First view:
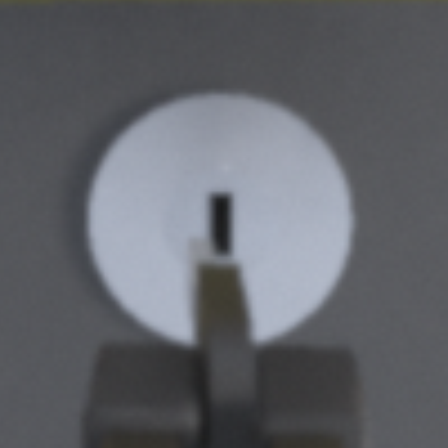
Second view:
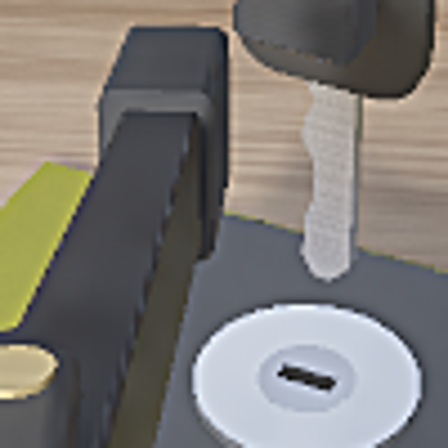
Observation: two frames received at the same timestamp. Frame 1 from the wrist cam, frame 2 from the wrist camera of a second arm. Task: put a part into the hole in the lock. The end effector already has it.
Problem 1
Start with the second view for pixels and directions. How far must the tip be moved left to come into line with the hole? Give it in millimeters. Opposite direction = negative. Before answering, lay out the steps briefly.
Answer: Tip at x=325, y=271, hole at x=307, y=378
Gap along the axis ≈ 17.3 mm
Pushed straight in, it lands at x=319, y=369
Its miss has a component of 12.3 px right
Scale that way ≈ 7.26 px/mm
Offset = 12.3 / 7.26 = 1.7 mm
Answer: +1.7
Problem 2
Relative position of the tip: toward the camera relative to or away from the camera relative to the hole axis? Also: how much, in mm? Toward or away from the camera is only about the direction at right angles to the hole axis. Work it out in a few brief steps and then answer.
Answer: The second view: tip at x=325, y=271, hole at x=307, y=378
The first view: tip at x=197, y=264, hole at x=220, y=224
Let g be the gap along the axis, d the offset away from the second view's camera, and s the offset to the right in the second view
s ≈ 1.7 mm
In the second view it looks 14.0 mm out along the axis: 0.74 g + 0.68 d = 14.0
In the first view it looks -2.4 mm across the axis (right is positive): -0.92 d - 0.38 s = -2.4
Solving: g = 17.2 mm, d = 1.9 mm
Answer: away, 1.9 mm
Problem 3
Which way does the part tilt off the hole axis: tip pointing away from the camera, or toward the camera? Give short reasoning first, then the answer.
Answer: Tip at x=325, y=271
30 mm back along its center line: x=331, y=91
If it were straight, that would be at x=335, y=81
The difference has a component of 9.2 px toward the camera
At about 4.42 px/mm, that's 9.2 / 4.42 = 2.1 mm
Its tail end leans asin(2.1 / 30) = 4° that way, so its tip points away from the camera
Answer: away
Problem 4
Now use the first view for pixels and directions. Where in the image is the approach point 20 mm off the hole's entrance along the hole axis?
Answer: x=218, y=280
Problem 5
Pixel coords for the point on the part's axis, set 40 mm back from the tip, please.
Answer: x=218, y=404
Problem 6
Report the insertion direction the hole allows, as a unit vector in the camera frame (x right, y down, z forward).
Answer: [-0.01, -0.42, 0.91]
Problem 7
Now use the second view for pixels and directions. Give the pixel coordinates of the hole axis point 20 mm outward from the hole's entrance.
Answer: x=312, y=264
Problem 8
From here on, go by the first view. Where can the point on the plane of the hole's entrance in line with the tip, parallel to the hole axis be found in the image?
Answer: x=200, y=217
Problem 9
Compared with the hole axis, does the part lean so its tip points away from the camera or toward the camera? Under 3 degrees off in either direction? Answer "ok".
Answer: ok
